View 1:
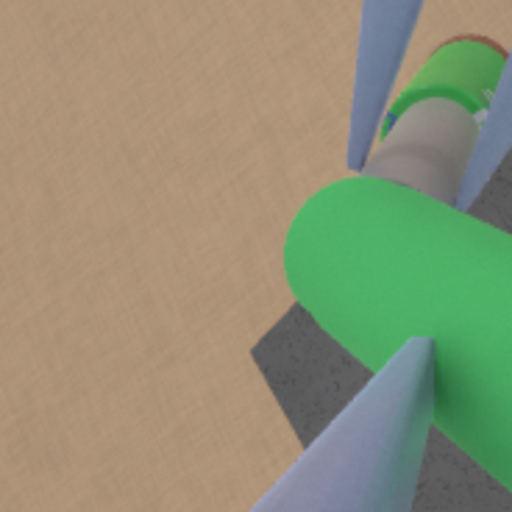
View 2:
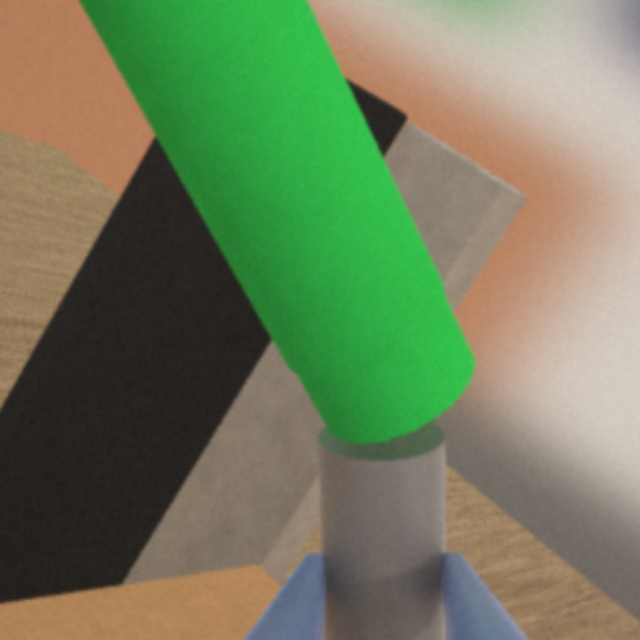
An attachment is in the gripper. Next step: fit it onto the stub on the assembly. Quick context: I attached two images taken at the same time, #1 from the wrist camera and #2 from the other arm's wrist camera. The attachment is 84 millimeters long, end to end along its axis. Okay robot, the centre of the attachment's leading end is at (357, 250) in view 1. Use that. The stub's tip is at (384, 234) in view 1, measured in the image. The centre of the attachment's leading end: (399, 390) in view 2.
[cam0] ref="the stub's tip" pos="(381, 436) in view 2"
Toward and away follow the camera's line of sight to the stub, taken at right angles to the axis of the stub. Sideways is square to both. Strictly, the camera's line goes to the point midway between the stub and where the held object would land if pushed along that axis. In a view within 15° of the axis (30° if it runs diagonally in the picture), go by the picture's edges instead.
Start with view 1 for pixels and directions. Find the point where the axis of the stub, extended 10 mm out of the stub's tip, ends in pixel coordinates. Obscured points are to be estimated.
(371, 256)
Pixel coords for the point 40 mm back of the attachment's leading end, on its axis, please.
(478, 329)
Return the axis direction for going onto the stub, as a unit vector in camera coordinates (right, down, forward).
[0.01, -0.14, 0.99]
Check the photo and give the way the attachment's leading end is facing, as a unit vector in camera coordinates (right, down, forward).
[-0.43, -0.07, 0.90]
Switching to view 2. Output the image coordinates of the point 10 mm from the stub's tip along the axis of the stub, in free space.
(380, 351)
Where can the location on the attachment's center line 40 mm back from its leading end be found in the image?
(235, 76)
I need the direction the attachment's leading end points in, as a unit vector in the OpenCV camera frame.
[0.43, 0.80, 0.41]
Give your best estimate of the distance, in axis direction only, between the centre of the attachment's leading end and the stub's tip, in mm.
4.8 mm
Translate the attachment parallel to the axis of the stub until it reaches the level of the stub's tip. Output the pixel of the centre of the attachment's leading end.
(400, 430)
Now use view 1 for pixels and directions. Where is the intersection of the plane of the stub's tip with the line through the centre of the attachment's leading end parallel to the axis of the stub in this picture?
(363, 240)
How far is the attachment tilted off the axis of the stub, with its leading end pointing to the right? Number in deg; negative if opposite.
-21
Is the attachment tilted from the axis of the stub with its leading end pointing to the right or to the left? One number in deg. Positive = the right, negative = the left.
-21
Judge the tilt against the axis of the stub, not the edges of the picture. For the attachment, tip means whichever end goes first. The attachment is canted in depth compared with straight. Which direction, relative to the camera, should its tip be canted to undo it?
Toward the camera
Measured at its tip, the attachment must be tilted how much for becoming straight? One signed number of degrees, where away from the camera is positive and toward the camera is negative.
-17°
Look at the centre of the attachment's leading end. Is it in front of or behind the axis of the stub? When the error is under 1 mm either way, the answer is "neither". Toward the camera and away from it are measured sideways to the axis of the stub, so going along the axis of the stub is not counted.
Behind
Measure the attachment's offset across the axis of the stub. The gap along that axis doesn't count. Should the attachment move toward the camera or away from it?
toward
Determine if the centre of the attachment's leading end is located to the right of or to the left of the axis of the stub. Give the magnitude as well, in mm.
Left, 1.9 mm
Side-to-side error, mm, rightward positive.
-1.9 mm
